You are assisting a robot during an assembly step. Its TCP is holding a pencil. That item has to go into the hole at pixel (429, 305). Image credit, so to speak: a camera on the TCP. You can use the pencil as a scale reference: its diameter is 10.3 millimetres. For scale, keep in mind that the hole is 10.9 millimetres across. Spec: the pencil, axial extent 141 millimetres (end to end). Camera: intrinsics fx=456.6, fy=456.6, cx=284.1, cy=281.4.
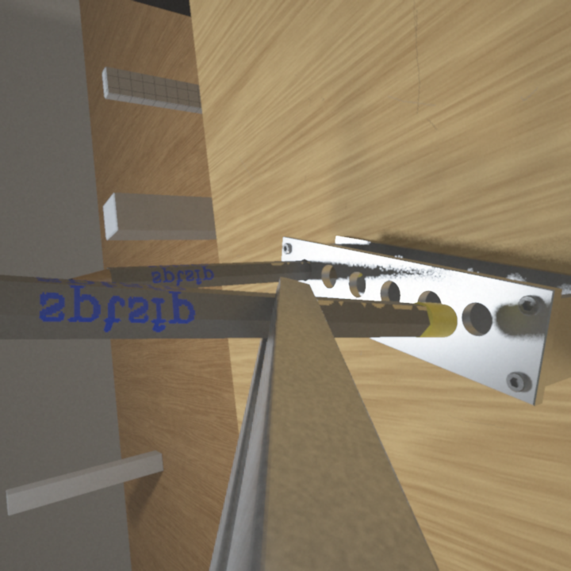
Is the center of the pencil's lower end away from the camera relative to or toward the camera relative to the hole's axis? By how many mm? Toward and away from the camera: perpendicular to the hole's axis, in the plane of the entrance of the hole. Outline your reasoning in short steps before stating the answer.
Leading end at [444, 320], hole at [429, 305]
Gap along the axis ≈ 13.0 mm
Pushed straight in, it lands at [470, 316]
Its miss has a component of 38.6 px toward the camera
Scale that way ≈ 2.53 px/mm
Offset = 38.6 / 2.53 = 15.3 mm
Answer: Toward, 15.3 mm
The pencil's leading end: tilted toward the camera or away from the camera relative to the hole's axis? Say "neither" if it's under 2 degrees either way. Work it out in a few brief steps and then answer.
Leading end at [444, 320]
50 mm back along its center line: [320, 316]
If it were straight, that would be at [313, 342]
The difference has a component of 9.6 px toward the camera
At about 2.51 px/mm, that's 9.6 / 2.51 = 3.8 mm
Its back end leans asin(3.8 / 50) = 4° that way, so its leading end points away from the camera
Answer: Away
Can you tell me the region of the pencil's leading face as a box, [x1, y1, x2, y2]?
[433, 307, 456, 334]
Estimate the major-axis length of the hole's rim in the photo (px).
32 px
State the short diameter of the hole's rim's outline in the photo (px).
25 px
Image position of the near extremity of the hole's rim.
[442, 303]
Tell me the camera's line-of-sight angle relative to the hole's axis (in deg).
39 degrees
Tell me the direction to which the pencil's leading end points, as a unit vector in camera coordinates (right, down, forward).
[0.80, 0.07, 0.60]
